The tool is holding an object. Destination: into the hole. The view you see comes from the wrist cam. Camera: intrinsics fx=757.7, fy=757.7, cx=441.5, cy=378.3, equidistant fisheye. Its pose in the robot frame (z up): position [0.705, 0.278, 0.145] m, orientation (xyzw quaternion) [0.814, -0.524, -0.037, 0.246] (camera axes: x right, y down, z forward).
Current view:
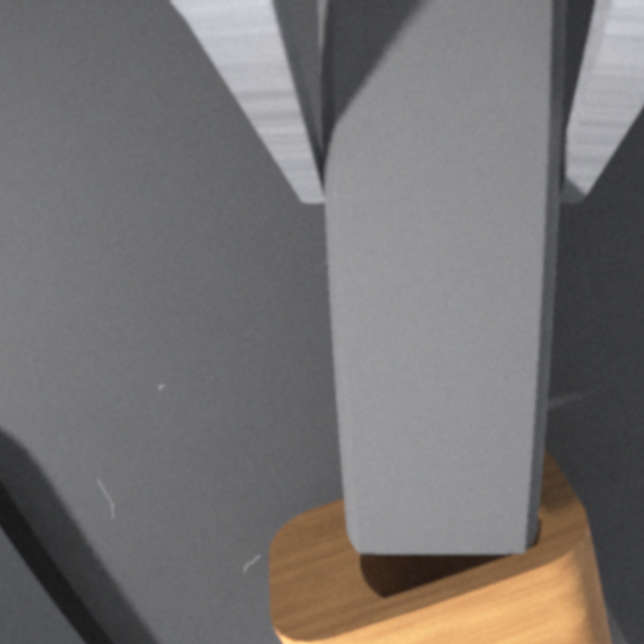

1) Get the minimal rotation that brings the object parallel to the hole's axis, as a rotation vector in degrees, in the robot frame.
[0, 0, 16]
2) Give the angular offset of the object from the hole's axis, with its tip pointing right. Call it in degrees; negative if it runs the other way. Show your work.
Tip at (441, 519)
50 mm back along its center line: (441, 259)
If it were straight, that would be at (356, 277)
The difference has a component of 87.1 px right
At about 6.43 px/mm, that's 87.1 / 6.43 = 13.5 mm
Its tail end leans asin(13.5 / 50) = 16° that way, so its tip points left
So: -16
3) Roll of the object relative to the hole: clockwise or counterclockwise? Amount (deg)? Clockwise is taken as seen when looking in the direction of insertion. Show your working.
Across its tip, its midline runs from (347, 519) to (536, 519)
Matched to the hole, that would run from (347, 530) to (532, 508)
So it's rolled about 11° clockwise
So: clockwise, 11°
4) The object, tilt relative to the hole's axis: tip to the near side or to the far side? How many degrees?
0°
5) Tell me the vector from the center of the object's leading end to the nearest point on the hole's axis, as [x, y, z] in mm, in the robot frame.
[0.0, 0.0, -0.1]
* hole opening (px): (448, 538)
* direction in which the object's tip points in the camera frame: [0.00, 0.90, 0.44]
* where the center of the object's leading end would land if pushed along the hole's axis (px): (448, 538)
